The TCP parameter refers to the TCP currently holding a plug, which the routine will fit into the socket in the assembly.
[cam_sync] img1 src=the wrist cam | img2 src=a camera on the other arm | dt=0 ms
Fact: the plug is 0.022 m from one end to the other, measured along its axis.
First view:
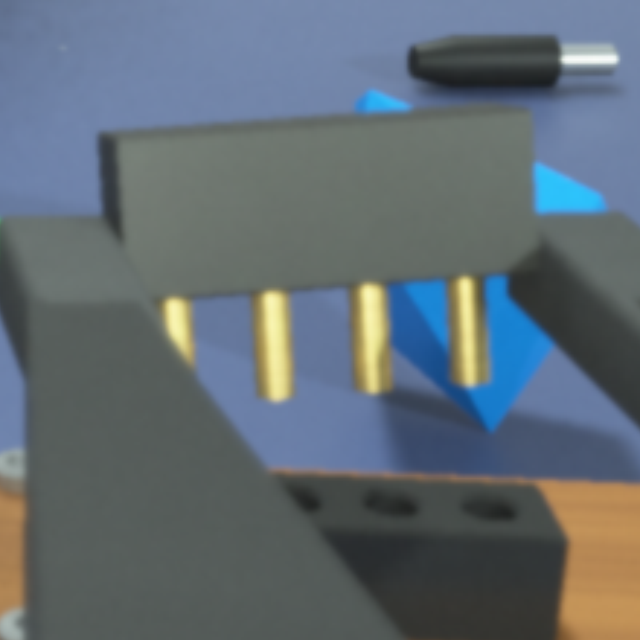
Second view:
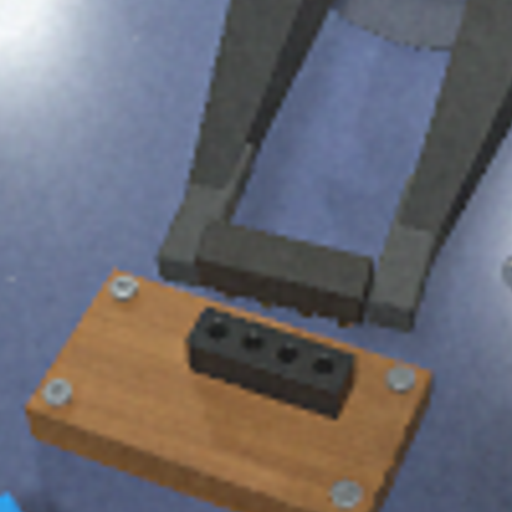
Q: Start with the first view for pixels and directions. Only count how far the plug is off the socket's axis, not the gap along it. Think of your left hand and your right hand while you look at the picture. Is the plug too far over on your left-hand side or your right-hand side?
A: It's too far over on the left-hand side.
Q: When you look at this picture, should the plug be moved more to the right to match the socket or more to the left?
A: right
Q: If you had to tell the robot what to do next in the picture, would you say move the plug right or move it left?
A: I'd say move it right.
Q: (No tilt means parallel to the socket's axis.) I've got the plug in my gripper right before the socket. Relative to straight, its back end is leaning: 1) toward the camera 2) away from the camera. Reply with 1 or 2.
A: 2
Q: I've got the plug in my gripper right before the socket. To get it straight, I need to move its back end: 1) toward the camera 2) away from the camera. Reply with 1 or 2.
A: 1
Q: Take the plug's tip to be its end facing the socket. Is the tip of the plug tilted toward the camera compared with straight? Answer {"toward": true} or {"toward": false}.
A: {"toward": true}
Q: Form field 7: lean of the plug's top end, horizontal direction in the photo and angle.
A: Left, 8°
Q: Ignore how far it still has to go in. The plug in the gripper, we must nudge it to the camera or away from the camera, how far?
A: Away from the camera, 3.5 mm.
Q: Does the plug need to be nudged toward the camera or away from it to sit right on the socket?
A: Away from it
